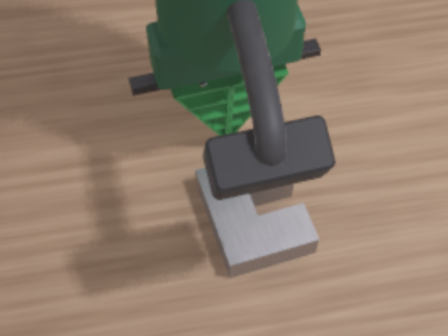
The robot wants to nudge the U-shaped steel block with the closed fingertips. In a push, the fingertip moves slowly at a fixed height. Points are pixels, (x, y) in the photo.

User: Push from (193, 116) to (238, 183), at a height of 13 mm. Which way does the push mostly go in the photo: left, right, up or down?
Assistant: down

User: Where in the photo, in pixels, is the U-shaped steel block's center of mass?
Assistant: (252, 212)

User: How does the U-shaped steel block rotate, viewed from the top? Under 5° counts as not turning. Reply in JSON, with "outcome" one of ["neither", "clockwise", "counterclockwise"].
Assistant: {"outcome": "neither"}
